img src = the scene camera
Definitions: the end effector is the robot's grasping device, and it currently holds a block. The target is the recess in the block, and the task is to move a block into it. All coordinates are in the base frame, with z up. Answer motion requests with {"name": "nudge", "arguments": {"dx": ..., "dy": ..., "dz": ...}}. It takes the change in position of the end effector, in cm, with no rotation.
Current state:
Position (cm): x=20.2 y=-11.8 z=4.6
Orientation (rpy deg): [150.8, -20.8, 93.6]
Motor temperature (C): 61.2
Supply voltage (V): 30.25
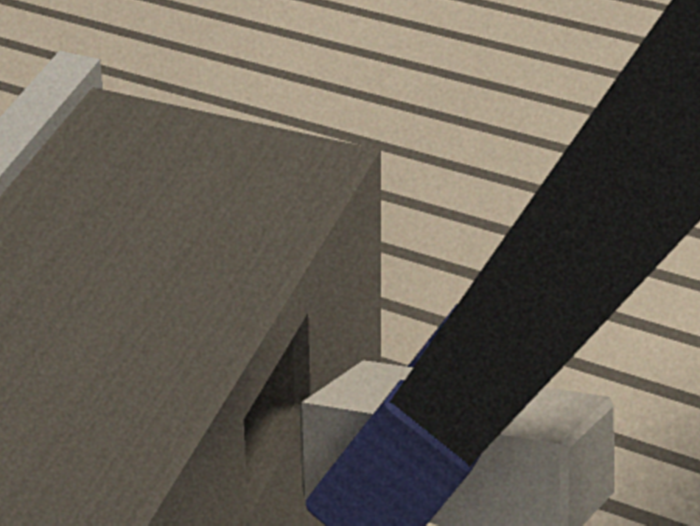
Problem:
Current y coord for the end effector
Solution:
-11.8 cm

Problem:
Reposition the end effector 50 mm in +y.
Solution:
{"name": "nudge", "arguments": {"dx": 0.0, "dy": 5.0, "dz": 0.0}}
